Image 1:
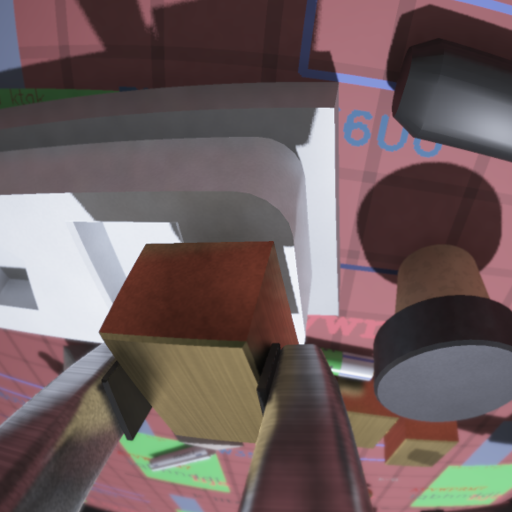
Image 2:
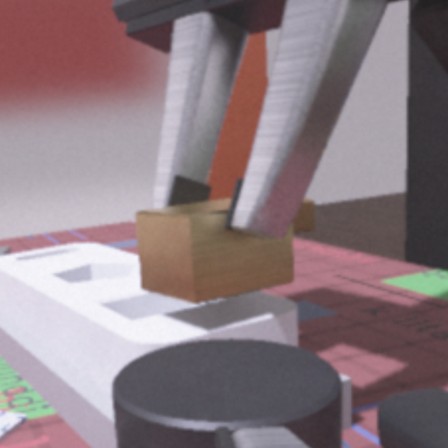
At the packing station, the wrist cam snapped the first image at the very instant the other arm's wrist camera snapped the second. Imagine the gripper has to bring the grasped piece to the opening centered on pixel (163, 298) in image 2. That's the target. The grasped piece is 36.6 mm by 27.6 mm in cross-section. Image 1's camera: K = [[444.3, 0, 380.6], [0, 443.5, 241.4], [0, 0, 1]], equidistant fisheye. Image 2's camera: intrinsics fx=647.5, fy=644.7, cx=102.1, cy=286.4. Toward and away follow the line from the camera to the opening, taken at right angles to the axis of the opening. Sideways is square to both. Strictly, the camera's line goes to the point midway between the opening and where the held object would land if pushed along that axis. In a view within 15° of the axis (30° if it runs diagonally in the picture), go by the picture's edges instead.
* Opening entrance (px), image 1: [142, 283]
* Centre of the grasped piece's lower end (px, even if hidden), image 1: [229, 303]
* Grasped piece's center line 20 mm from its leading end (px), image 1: [207, 379]
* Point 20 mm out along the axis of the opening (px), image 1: [115, 347]
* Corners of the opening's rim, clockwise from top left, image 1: [70, 225], [173, 226], [210, 333], [121, 325]
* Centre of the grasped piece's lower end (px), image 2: [216, 287]
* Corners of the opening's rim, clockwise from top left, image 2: [95, 300], [188, 281], [234, 295], [133, 319]
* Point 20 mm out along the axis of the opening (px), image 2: [159, 240]
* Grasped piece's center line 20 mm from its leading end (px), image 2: [212, 221]
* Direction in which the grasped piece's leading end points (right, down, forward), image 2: [0.08, 0.98, 0.21]
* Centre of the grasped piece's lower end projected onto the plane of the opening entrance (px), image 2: [217, 312]
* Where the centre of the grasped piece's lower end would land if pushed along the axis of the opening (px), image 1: [237, 277]
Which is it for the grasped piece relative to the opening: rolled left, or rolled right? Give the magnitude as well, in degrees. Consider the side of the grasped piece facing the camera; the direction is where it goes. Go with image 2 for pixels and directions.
Right, 4.2°
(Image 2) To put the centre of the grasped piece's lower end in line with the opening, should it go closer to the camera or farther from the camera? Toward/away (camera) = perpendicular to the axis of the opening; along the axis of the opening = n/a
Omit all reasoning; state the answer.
Farther
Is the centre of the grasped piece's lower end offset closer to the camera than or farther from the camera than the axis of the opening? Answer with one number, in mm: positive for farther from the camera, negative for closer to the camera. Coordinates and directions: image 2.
-21
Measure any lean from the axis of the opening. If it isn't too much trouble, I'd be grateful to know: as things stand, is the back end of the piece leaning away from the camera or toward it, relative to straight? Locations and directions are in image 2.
Away
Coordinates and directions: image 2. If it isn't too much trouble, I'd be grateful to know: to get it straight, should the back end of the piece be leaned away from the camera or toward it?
Toward
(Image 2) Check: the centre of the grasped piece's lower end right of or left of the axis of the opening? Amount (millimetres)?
Right, 17 mm
